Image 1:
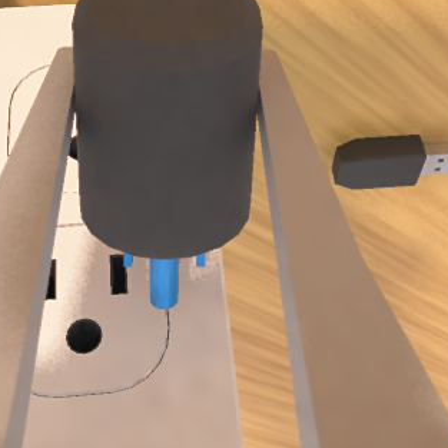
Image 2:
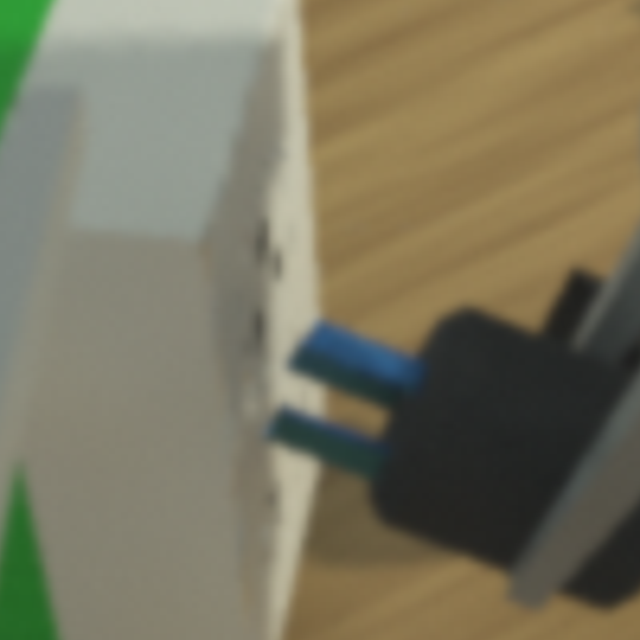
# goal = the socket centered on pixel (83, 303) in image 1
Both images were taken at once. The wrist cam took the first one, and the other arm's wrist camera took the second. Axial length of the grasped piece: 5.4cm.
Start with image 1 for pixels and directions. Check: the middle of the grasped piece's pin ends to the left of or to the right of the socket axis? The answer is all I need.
Right
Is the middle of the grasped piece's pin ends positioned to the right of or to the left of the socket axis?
Right
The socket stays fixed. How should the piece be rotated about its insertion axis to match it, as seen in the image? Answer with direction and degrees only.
counterclockwise 4 degrees
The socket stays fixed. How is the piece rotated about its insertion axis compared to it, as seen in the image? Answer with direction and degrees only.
clockwise 4 degrees
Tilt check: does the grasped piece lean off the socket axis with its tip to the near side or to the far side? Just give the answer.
Near side
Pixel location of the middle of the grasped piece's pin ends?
(164,276)
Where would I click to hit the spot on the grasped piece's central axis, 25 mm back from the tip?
(165,159)
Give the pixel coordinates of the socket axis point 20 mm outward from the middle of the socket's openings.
(73,252)
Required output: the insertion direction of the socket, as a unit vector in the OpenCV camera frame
[-0.02, 0.64, 0.77]
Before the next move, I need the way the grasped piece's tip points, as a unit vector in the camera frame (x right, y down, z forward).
[-0.03, 0.88, 0.48]
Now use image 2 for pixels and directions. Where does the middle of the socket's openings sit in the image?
(266,271)
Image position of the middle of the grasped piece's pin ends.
(294,362)
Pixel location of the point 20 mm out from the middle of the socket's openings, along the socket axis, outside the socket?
(412,285)
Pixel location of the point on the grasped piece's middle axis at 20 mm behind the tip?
(434,417)
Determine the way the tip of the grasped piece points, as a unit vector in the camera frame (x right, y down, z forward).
[-0.92, -0.38, -0.12]
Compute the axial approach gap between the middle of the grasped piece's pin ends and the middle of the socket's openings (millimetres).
7
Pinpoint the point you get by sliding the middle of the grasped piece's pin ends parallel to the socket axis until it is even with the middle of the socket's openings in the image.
(245,357)
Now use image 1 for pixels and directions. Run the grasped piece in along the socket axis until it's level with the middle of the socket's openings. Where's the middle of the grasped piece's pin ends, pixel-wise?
(164,292)
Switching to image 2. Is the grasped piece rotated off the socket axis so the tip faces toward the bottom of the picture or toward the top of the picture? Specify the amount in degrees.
16° up
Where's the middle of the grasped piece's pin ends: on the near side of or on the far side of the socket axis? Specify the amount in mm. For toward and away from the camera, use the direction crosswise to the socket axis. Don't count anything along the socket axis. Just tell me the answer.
9 mm to the near side
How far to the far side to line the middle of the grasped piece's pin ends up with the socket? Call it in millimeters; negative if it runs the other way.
9
